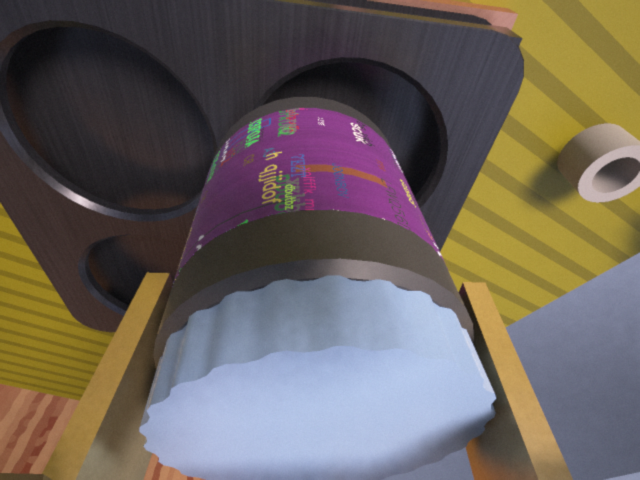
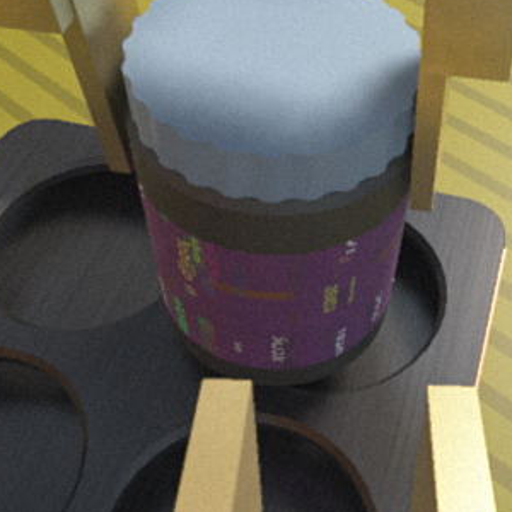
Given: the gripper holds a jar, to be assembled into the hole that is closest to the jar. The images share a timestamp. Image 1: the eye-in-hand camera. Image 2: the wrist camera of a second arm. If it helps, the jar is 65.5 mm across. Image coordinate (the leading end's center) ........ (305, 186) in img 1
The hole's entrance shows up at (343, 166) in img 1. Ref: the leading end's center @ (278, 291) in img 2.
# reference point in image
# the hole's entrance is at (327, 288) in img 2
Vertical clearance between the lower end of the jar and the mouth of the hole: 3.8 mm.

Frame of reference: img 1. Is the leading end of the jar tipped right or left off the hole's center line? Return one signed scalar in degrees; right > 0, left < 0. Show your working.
Leading end at (305, 186)
50 mm back along its center line: (312, 293)
If it were straight, that would be at (296, 298)
The difference has a component of 16.5 px right
At about 3.88 px/mm, that's 16.5 / 3.88 = 4.3 mm
Its back end leans asin(4.3 / 50) = 5° that way, so its leading end points left
Answer: -5

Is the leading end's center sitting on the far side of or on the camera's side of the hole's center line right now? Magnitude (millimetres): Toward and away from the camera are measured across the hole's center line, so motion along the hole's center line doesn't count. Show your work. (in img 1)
Img 1: leading end at (305, 186), hole at (343, 166)
Img 2: leading end at (278, 291), hole at (327, 288)
Let g be the gap along the axis, d the offset away from img 1's camera, and s the offset to the right in img 1
s ≈ -13.6 mm
In img 1 it looks 6.1 mm out along the axis: 0.53 g + 0.84 d + 0.08 s = 6.1
In img 2 it looks 0.0 mm out along the axis: 0.58 g - 0.79 d - 0.19 s = 0.0
Solving: g = 3.9 mm, d = 6.1 mm
Answer: Far side, 6.1 mm

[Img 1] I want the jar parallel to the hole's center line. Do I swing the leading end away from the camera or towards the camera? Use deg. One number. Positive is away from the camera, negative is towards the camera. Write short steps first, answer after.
Leading end at (305, 186)
50 mm back along its center line: (312, 293)
If it were straight, that would be at (296, 298)
The difference has a component of 4.1 px towards the camera
At about 2.39 px/mm, that's 4.1 / 2.39 = 1.7 mm
Its back end leans asin(1.7 / 50) = 2° that way, so its leading end points away from the camera
Answer: -2

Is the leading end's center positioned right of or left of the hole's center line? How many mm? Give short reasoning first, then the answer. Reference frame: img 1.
Leading end at (305, 186), hole at (343, 166)
Gap along the axis ≈ 3.8 mm
Pushed straight in, it lands at (305, 180)
Its miss has a component of 37.4 px left
Scale that way ≈ 2.75 px/mm
Offset = 37.4 / 2.75 = 13.6 mm
Answer: Left, 13.6 mm
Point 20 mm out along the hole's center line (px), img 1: (345, 200)
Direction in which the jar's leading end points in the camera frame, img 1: [-0.07, -0.66, 0.75]
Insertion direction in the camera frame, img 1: [0.02, -0.68, 0.73]
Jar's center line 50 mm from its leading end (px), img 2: (277, 171)
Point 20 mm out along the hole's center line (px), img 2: (324, 247)
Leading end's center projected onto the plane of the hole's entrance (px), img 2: (279, 299)

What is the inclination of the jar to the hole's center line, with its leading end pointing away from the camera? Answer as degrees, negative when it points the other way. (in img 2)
0
